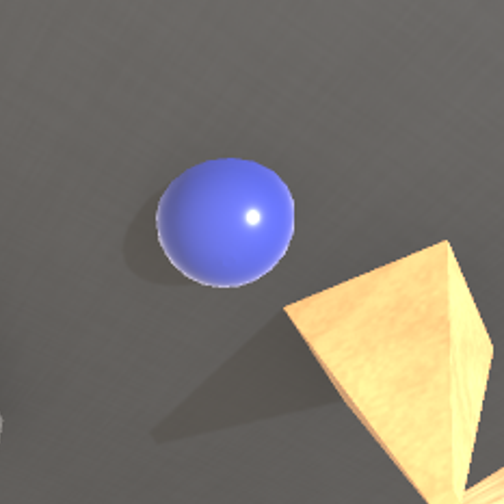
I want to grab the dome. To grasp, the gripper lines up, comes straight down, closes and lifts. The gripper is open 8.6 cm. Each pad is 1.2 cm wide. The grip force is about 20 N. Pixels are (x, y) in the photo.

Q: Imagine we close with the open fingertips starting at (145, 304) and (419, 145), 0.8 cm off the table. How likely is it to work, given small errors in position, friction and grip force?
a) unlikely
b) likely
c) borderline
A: c
